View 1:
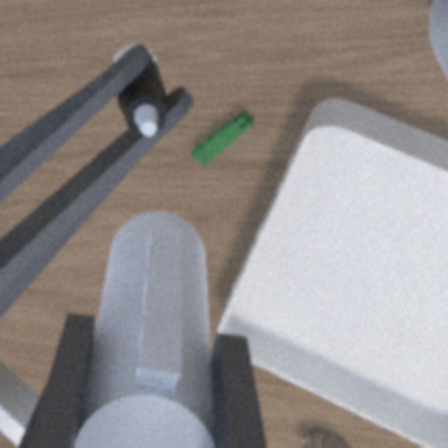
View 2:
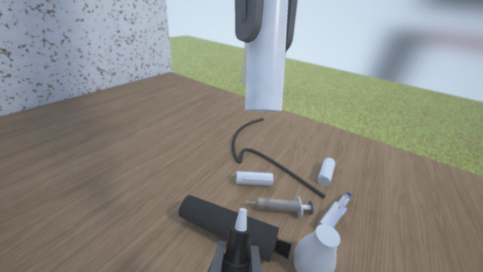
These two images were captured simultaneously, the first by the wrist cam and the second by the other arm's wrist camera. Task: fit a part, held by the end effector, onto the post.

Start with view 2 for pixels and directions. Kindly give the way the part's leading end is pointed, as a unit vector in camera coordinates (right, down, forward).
[-0.04, 1.00, 0.08]
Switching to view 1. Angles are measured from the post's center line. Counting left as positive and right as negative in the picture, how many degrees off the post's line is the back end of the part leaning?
7°
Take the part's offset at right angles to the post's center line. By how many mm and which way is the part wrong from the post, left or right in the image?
3.5 mm left
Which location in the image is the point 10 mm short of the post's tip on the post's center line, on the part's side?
(152, 143)
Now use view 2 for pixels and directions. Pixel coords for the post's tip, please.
(243, 209)
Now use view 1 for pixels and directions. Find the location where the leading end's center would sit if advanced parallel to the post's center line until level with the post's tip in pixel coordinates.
(139, 153)
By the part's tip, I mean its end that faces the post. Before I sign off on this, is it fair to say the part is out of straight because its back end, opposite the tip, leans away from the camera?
No
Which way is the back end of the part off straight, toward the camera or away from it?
Toward the camera, by 2°.
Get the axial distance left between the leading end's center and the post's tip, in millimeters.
51.1
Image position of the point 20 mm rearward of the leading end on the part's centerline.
(153, 318)
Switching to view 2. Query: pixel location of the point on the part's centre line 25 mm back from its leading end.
(265, 58)
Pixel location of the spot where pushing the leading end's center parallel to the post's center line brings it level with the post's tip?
(249, 214)
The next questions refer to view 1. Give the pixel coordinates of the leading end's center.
(157, 256)
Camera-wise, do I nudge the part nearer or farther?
nearer
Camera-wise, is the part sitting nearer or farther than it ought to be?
farther
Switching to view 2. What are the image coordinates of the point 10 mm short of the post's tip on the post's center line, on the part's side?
(245, 190)
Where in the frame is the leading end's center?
(263, 110)
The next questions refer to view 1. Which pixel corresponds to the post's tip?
(149, 128)
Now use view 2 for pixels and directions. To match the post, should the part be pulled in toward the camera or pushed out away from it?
Pushed out
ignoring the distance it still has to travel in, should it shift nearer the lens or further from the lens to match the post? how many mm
further from the lens, 5.8 mm
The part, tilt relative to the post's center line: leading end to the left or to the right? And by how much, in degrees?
5° right
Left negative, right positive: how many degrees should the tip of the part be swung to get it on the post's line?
-5°
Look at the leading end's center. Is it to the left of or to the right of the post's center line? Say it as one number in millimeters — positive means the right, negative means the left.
3.3
